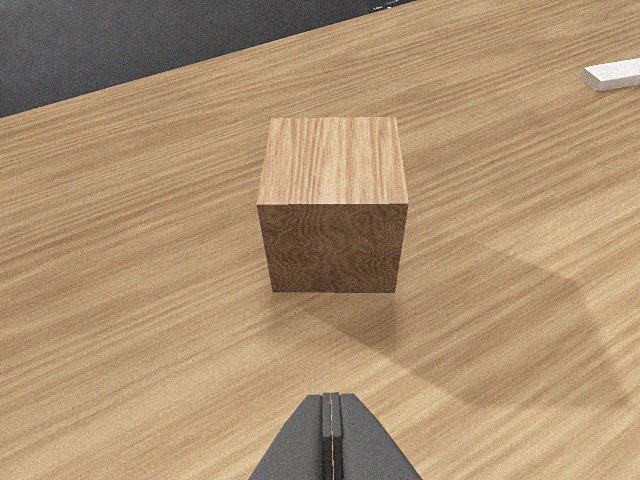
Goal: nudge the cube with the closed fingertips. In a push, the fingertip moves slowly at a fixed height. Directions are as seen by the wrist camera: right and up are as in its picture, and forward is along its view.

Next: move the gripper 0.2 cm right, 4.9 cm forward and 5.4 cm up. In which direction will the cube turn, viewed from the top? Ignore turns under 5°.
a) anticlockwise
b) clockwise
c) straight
c

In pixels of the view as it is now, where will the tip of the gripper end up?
(332, 238)

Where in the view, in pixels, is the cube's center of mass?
(333, 206)
